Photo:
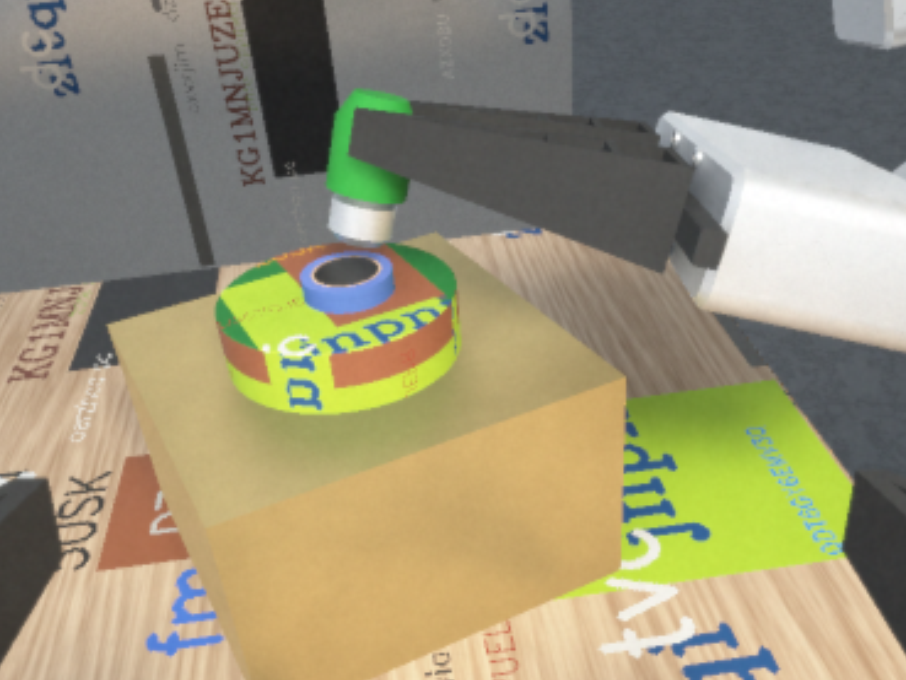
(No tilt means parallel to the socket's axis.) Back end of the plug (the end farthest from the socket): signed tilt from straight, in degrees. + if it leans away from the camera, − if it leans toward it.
8.0°
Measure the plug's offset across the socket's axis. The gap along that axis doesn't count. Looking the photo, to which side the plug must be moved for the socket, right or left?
Left
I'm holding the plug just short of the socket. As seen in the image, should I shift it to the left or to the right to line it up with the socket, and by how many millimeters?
To the left, 4.8 mm
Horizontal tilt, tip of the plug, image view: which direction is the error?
Left
